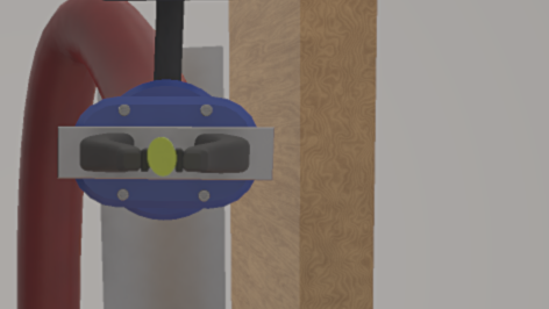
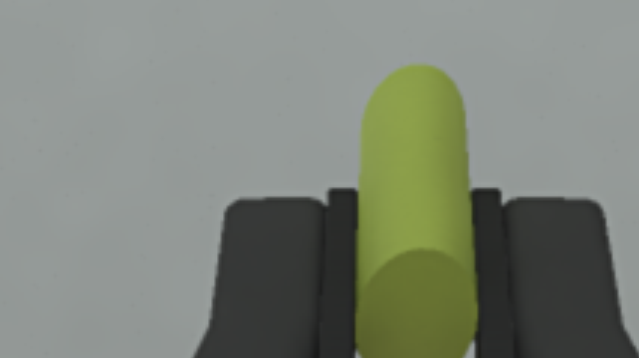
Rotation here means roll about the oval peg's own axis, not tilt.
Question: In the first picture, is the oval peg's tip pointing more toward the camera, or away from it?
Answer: toward
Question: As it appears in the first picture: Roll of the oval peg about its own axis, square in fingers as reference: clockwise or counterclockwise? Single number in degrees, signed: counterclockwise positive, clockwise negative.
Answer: 10.2
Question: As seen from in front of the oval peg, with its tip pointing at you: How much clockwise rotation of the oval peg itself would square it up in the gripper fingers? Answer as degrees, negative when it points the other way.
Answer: 10.2
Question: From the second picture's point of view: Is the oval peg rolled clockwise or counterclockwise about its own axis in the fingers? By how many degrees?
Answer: clockwise, 10.2°
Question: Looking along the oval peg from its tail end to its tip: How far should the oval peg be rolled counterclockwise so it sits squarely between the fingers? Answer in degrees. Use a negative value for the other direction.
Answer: 10.2
